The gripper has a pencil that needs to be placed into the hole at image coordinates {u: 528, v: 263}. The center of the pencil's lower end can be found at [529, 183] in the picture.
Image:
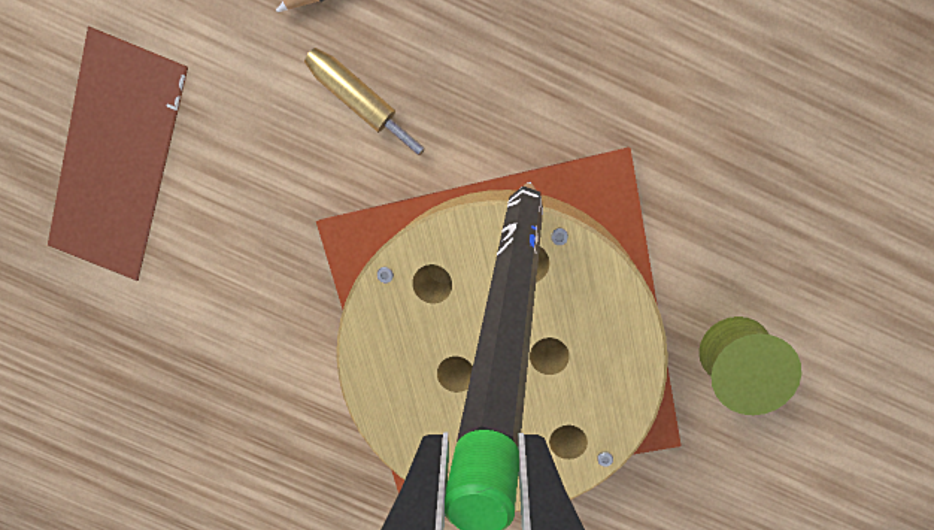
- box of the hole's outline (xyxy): [508, 243, 549, 283]
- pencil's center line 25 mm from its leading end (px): [524, 214]
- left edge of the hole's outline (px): [508, 263]
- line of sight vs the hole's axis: 12°

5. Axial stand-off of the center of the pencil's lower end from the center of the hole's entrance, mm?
Unclear when looking along the axis: about 0 to 21 mm. A side view would help.
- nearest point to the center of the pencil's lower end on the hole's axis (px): [528, 269]
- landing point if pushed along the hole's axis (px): [529, 180]
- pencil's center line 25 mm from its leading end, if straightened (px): [528, 191]

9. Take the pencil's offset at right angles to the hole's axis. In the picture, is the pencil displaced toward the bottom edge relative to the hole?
No

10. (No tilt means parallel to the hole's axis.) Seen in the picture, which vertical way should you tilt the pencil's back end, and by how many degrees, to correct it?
Up, 15°

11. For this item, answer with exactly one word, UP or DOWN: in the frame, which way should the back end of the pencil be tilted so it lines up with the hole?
UP

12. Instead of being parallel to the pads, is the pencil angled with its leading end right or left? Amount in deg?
right, 6°
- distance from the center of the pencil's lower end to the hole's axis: 28.4 mm
